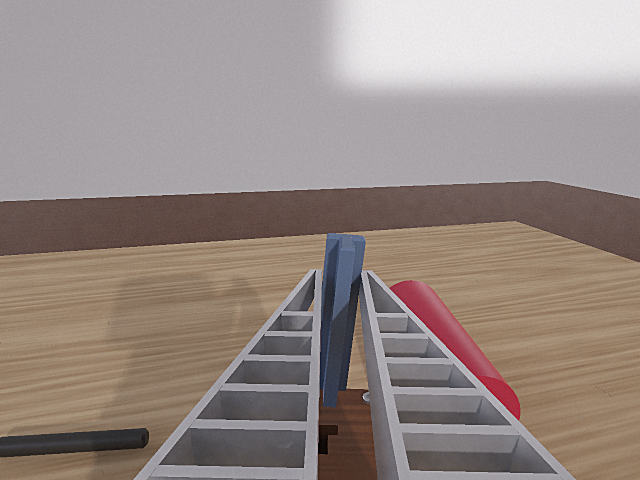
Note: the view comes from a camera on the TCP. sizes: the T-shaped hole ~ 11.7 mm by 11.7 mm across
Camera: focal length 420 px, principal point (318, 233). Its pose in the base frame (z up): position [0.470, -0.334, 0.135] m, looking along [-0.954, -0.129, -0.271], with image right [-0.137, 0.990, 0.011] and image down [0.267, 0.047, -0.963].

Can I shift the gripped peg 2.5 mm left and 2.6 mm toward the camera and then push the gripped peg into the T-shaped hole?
Not yet. Swing the gripped peg's tail end 4 degrees left, pivoting on its tip. Then make that move, and slide it straight in.
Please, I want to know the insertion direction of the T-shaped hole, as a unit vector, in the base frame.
[-0.09, -0.01, -1.00]
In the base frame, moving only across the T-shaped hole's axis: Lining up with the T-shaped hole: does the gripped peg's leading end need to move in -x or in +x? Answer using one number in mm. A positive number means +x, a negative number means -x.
2.9
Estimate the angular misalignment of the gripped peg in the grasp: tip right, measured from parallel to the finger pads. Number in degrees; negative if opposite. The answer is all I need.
-4
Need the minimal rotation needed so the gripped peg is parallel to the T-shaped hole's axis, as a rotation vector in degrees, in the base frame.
[4, 1, 0]
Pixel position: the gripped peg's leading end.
(329, 396)
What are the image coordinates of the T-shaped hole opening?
(320, 438)
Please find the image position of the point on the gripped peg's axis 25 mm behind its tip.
(336, 330)
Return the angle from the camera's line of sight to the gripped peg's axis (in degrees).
48 degrees
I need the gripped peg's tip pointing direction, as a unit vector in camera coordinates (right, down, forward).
[-0.08, 0.93, 0.36]
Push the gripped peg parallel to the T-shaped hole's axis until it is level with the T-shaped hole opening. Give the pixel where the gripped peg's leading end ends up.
(328, 432)
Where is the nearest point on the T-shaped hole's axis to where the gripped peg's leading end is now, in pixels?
(320, 401)
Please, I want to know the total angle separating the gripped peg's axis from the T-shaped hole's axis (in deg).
4 degrees
